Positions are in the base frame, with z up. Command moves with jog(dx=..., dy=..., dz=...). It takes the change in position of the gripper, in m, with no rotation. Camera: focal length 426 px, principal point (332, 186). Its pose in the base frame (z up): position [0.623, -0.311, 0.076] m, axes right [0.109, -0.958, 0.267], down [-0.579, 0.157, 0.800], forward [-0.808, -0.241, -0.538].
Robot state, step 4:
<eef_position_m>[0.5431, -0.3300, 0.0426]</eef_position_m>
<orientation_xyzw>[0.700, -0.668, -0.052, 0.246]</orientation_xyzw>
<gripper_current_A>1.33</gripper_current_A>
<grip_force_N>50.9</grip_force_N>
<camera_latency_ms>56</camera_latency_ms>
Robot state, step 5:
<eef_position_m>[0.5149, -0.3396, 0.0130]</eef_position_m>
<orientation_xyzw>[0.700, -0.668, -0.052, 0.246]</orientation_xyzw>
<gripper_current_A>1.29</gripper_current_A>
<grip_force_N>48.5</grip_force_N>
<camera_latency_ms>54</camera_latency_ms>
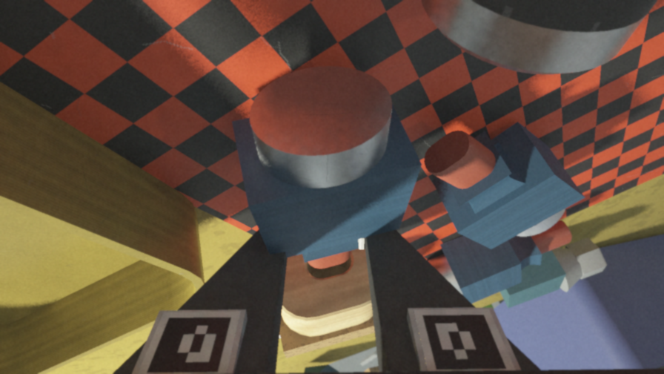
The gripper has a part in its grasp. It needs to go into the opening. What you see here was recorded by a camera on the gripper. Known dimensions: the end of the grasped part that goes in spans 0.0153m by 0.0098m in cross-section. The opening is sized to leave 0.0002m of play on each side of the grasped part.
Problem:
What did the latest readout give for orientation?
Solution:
[0.700, -0.668, -0.052, 0.246]

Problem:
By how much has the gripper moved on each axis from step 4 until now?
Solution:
[-0.0282, -0.0096, -0.0296]

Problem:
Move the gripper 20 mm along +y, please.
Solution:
jog(dx=0.0000, dy=0.0200, dz=0.0000)

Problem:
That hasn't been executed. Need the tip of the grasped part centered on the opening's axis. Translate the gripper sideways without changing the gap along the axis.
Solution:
jog(dx=0.0000, dy=0.0000, dz=0.0001)
